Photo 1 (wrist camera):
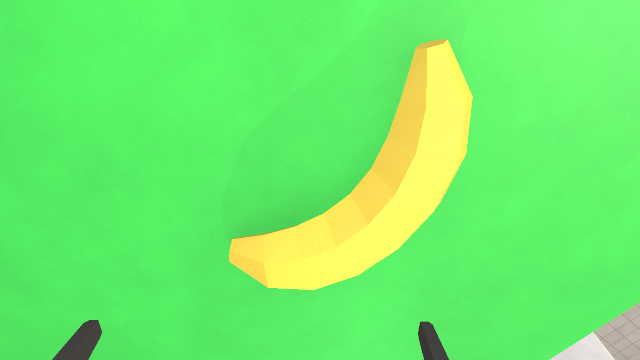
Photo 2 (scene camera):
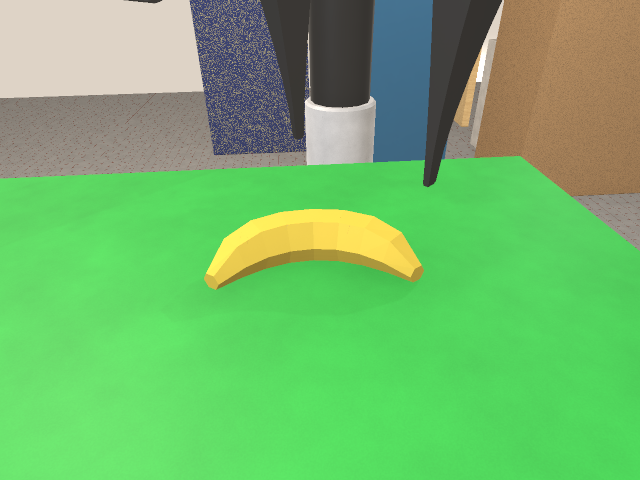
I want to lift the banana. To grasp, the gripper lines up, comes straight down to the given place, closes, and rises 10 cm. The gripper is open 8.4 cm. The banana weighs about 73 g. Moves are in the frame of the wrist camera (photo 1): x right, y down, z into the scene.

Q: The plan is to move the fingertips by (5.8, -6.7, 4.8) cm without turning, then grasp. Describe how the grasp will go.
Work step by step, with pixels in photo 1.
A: Open fingertips: (320, 106) and (538, 108)
Their height above the table: 0.8 cm
Way in: clear.
The fingers overlap it by 1.7 cm from their tips.
Width at the pads: 2.8 cm
Once gripped, the pads press on it about 10° from head-on.
Weight: about 73 g
Center of mass: (365, 205), 4.7 cm horizontally from the middle of where it's gripped
The pads can hold that.
Answer: It's held firmly, and lifts cleanly.
